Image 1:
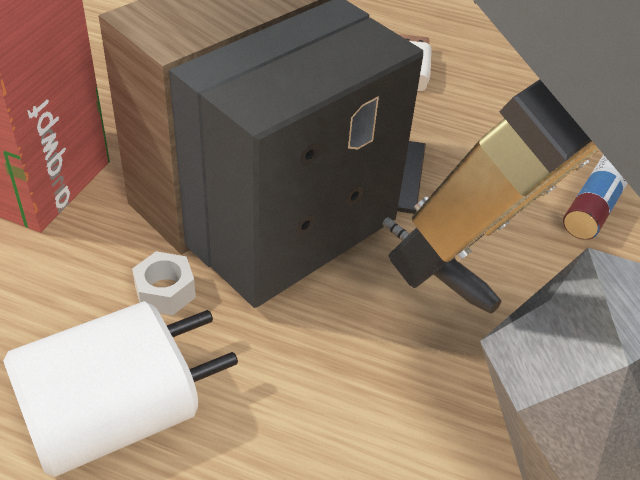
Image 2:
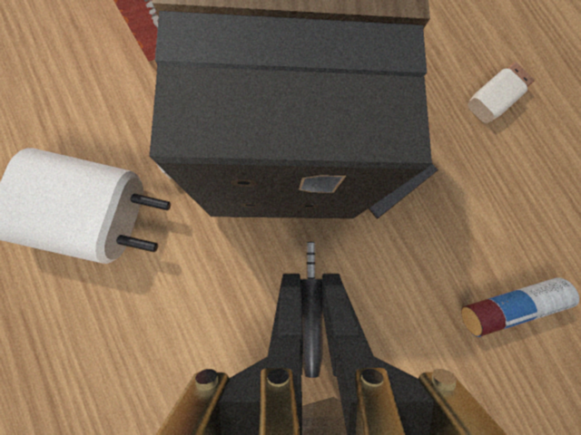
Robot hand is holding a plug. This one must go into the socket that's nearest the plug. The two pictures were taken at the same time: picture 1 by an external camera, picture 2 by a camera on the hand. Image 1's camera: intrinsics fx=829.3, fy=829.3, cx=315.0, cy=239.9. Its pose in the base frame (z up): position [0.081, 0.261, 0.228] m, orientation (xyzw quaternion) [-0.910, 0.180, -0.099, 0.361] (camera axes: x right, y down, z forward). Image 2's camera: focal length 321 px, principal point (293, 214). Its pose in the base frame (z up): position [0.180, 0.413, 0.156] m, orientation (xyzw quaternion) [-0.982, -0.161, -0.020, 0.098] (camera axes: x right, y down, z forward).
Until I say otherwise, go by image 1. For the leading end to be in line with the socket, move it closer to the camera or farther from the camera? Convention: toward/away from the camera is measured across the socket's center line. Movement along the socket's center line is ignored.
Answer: Closer
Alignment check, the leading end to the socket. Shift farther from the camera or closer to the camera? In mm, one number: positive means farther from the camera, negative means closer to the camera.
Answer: -2.2
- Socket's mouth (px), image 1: (354, 195)
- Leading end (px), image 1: (384, 220)
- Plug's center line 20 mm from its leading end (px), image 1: (428, 254)
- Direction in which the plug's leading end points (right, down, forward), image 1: [-0.67, -0.56, 0.49]
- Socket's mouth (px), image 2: (308, 206)
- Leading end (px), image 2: (310, 242)
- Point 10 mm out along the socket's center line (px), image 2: (308, 231)
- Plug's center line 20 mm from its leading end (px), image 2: (311, 294)
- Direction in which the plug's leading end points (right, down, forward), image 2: [0.00, -0.98, 0.19]
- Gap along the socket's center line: 13.9 mm
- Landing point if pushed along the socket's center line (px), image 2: (310, 207)
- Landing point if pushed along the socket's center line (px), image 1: (356, 198)
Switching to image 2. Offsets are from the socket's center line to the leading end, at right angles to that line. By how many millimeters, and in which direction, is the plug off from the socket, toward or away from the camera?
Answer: 2.1 mm away from the camera
